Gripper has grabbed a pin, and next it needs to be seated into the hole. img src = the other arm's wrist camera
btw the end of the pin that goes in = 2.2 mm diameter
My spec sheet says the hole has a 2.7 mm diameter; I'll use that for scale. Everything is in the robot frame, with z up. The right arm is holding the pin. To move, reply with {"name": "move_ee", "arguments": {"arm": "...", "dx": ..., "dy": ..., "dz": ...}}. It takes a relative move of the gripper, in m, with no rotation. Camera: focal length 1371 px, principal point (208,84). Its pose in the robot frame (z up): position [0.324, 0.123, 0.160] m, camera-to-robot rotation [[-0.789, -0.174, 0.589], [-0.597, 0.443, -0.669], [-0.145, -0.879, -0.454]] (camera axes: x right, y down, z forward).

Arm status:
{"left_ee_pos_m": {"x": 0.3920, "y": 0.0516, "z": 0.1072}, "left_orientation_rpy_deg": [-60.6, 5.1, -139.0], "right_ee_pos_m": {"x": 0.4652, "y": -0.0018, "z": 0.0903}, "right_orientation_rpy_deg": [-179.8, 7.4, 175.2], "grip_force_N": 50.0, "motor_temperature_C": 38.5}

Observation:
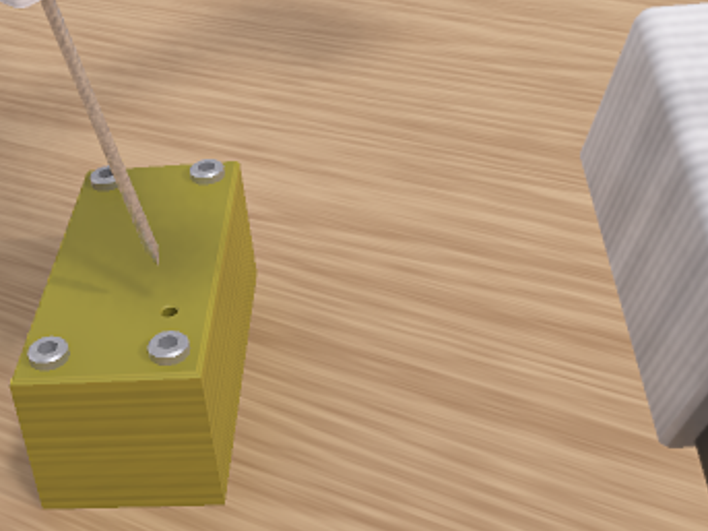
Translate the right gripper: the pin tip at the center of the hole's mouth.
{"name": "move_ee", "arguments": {"arm": "right", "dx": -0.0007, "dy": 0.0002, "dz": -0.0087}}
